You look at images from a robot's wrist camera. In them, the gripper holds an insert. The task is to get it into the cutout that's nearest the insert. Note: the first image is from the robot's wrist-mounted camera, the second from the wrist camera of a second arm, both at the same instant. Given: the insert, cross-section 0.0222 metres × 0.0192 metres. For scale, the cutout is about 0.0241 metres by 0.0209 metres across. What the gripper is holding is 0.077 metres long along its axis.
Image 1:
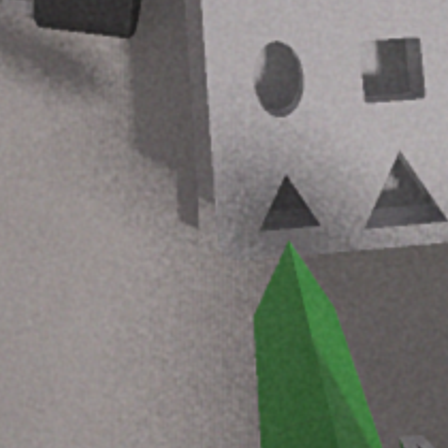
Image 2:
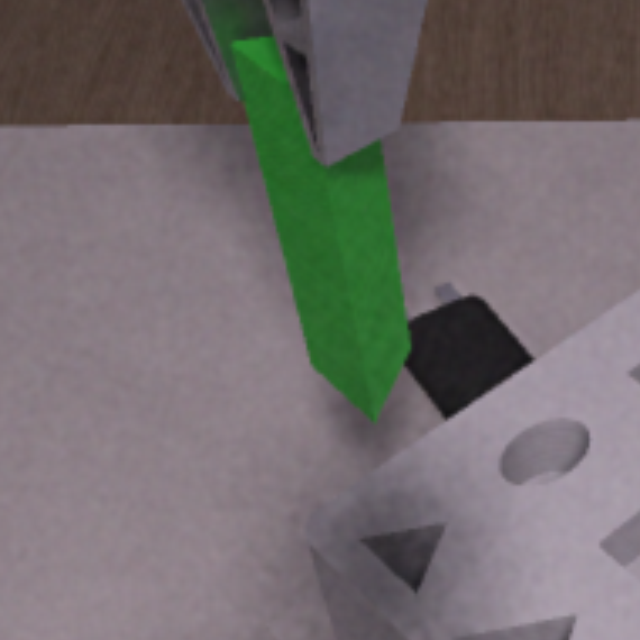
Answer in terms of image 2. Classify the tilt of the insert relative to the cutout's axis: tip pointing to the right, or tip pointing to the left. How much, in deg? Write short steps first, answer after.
Tip at [365, 378]
50 mm back along its center line: [329, 193]
If it were straight, that would be at [330, 185]
The difference has a component of 3.0 px to the left
At about 5.55 px/mm, that's 3.0 / 5.55 = 0.5 mm
Its back end leans asin(0.5 / 50) = 1° that way, so its tip points to the right
Answer: right, 1°
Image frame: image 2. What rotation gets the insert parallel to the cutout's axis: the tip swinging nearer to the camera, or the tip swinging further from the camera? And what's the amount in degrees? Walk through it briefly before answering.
Tip at [365, 378]
50 mm back along its center line: [329, 193]
If it were straight, that would be at [330, 185]
The difference has a component of 7.6 px nearer to the camera
At about 3.49 px/mm, that's 7.6 / 3.49 = 2.2 mm
Its back end leans asin(2.2 / 50) = 3° that way, so its tip points further from the camera
Answer: nearer, 3°
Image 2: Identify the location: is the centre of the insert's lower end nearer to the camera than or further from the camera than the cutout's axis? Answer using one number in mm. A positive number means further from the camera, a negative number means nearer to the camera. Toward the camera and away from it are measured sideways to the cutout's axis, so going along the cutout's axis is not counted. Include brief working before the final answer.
Image 2: tip at [365, 378], cutout at [407, 551]
Image 1: tip at [292, 287], cutout at [288, 210]
Let g be the gap along the axis, d the offset away from image 2's camera, and s the offset to the right in image 2
s ≈ -2.7 mm
In image 2 it looks 38.6 mm out along the axis: 0.59 g + 0.81 d + 0.01 s = 38.6
In image 1 it looks 19.4 mm out along the axis: 0.29 g - 0.59 d - 0.75 s = 19.4
Solving: g = 63.2 mm, d = 1.6 mm
Answer: 1.6
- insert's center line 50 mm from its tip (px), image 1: [319, 415]
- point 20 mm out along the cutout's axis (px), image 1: [292, 227]
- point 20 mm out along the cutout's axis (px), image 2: [399, 504]
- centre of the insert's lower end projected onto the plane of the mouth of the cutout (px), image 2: [396, 547]
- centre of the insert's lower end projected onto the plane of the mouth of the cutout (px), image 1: [281, 214]
